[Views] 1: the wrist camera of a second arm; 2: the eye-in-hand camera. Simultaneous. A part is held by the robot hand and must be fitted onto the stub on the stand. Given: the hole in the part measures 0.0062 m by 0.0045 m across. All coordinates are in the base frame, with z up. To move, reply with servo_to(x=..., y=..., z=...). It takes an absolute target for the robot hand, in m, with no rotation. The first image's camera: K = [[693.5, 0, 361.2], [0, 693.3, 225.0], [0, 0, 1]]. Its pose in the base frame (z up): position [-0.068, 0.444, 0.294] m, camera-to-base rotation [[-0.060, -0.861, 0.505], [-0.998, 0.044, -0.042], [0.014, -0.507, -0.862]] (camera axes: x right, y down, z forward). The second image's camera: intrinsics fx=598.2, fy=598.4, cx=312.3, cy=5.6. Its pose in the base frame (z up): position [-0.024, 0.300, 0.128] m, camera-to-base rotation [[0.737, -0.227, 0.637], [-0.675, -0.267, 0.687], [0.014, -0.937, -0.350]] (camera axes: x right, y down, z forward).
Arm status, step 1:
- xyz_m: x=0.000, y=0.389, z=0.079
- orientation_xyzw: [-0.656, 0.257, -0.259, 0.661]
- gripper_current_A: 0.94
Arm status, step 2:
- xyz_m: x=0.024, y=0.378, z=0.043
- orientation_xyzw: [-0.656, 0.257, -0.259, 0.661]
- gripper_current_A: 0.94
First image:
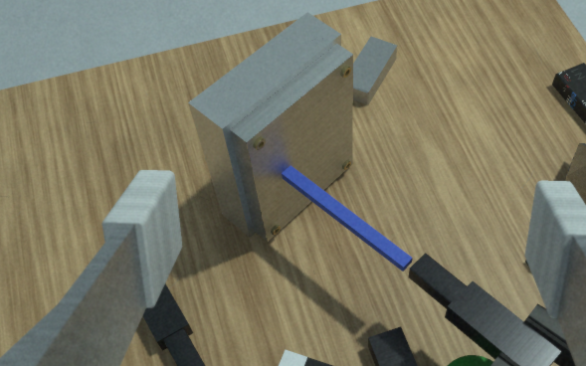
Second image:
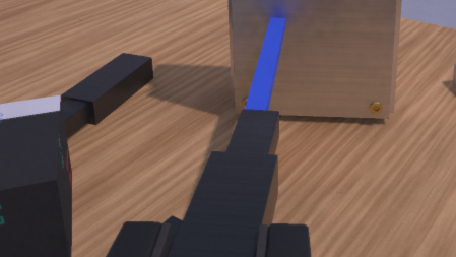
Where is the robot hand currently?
x=0.024, y=0.378, z=0.043
